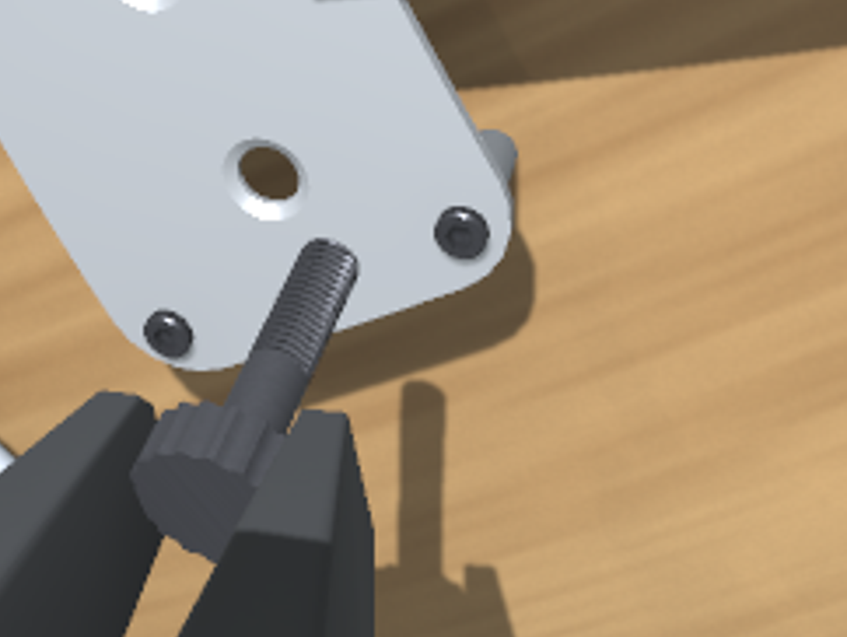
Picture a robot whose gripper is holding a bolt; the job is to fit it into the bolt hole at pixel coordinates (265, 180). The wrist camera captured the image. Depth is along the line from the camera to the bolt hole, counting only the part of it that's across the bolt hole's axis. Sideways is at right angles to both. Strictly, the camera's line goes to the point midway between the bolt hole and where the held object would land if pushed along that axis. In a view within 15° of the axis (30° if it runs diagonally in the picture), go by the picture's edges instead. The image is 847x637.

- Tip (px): (331, 260)
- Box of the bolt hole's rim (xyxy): [234, 150, 296, 208]
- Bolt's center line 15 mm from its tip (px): (268, 391)
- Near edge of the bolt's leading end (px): (342, 242)

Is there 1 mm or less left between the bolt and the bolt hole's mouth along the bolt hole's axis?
No
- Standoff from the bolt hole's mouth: 17 mm
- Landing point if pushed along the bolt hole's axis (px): (381, 161)
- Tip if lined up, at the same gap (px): (204, 277)

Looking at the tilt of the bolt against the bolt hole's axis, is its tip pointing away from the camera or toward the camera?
Toward

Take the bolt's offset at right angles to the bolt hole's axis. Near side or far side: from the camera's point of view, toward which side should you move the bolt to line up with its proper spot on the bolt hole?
Far side

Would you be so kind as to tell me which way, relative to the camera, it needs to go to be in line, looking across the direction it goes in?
Away from the camera
